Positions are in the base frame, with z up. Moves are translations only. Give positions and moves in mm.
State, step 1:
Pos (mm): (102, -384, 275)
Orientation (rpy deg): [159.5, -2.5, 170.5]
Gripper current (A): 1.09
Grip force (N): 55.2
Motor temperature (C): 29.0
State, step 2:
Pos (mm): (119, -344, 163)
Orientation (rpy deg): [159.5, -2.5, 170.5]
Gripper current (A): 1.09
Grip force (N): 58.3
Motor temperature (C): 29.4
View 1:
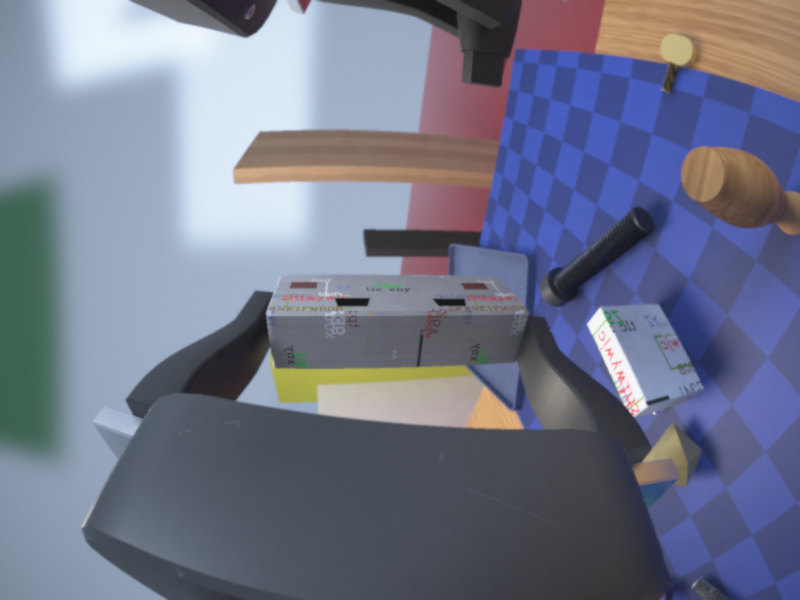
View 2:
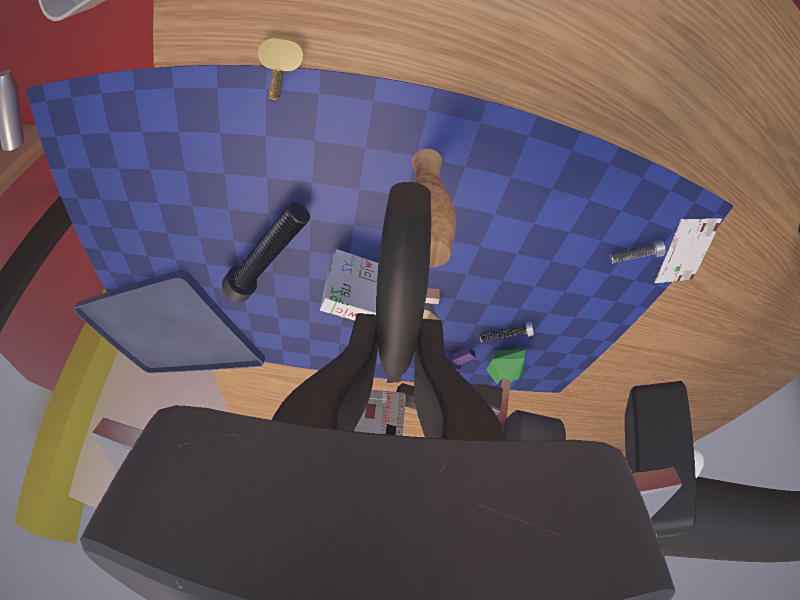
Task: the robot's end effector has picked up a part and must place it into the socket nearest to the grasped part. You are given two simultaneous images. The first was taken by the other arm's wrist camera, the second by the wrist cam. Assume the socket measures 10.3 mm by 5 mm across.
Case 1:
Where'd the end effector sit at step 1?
(102, -384, 275)
